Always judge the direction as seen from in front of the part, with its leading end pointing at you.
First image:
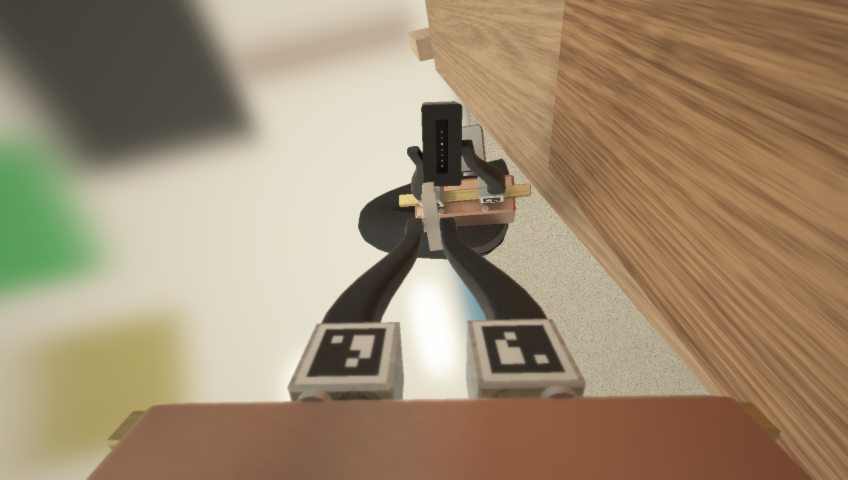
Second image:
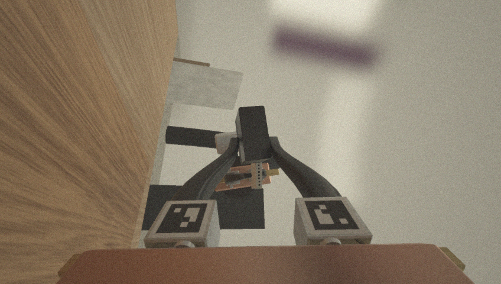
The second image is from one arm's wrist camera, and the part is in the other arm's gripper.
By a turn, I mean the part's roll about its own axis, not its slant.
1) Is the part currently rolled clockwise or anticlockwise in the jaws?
Clockwise
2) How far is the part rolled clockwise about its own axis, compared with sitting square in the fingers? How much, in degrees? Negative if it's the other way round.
7
